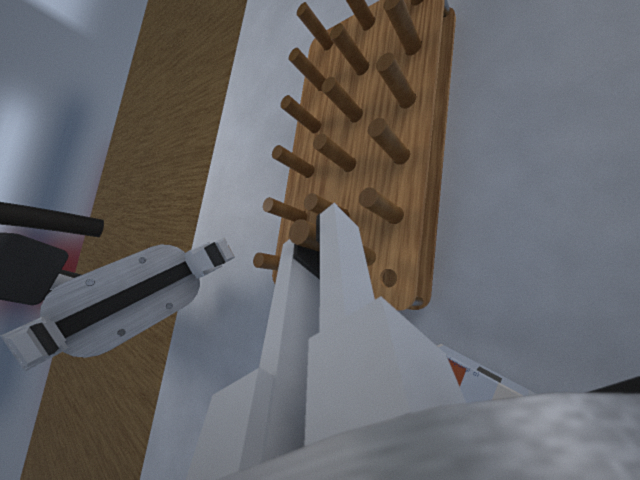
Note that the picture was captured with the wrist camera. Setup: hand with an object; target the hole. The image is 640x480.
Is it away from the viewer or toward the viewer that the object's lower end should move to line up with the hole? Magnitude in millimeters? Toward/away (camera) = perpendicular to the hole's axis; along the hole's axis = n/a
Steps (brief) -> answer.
Tip at (367, 257), hole at (388, 278)
Gap along the axis ≈ 7.5 mm
Pushed straight in, it lands at (374, 259)
Its miss has a component of 17.7 px away from the viewer
Scale that way ≈ 1.75 px/mm
Offset = 17.7 / 1.75 = 10.1 mm
Answer: Toward, 10.1 mm
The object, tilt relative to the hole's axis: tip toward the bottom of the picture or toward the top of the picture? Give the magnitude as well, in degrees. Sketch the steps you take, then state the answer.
Tip at (367, 257)
50 mm back along its center line: (310, 236)
If it were straight, that would be at (306, 239)
The difference has a component of 3.9 px toward the top of the picture
At about 2.65 px/mm, that's 3.9 / 2.65 = 1.5 mm
Its back end leans asin(1.5 / 50) = 2° that way, so its tip points toward the bottom of the picture
Answer: Down, 2°
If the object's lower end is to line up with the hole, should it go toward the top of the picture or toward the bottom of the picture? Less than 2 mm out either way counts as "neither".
Down
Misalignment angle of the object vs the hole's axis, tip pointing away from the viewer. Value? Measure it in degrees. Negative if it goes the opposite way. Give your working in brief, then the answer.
Tip at (367, 257)
50 mm back along its center line: (310, 236)
If it were straight, that would be at (306, 239)
The difference has a component of 3.2 px toward the viewer
At about 1.99 px/mm, that's 3.2 / 1.99 = 1.6 mm
Its back end leans asin(1.6 / 50) = 2° that way, so its tip points away from the viewer
Answer: 2
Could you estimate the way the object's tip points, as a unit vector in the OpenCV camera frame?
[0.57, 0.21, 0.79]
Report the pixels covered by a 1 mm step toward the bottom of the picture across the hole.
1.9
